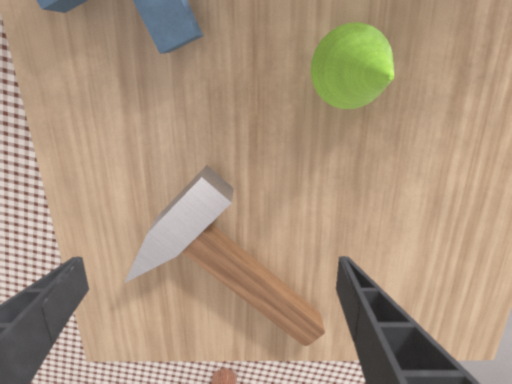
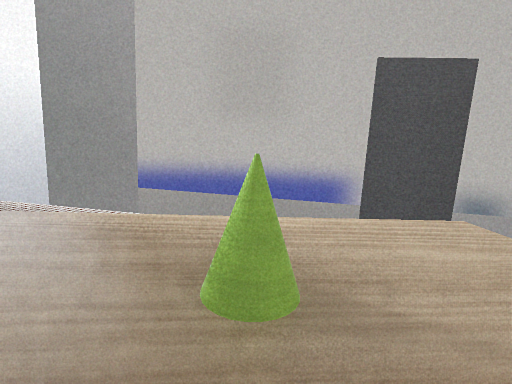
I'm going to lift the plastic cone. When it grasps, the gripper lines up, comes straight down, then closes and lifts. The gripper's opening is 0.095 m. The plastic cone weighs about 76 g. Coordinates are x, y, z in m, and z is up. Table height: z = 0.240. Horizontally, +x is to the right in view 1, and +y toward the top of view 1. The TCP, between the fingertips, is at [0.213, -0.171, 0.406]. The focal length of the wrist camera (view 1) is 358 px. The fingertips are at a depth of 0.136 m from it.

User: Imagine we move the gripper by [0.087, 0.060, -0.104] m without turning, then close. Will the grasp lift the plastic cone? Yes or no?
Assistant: Yes

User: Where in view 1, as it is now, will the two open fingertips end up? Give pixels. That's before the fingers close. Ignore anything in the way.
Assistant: [294, 81] and [458, 80]

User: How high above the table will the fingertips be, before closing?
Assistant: 0.062 m

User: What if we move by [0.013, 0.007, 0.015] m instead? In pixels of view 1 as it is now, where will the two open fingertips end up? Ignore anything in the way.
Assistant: [103, 283] and [388, 282]

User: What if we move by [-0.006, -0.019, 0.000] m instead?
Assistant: [79, 314] and [317, 313]

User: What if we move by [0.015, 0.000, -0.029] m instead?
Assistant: [148, 235] and [356, 234]

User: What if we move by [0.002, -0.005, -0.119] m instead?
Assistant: [165, 177] and [302, 176]
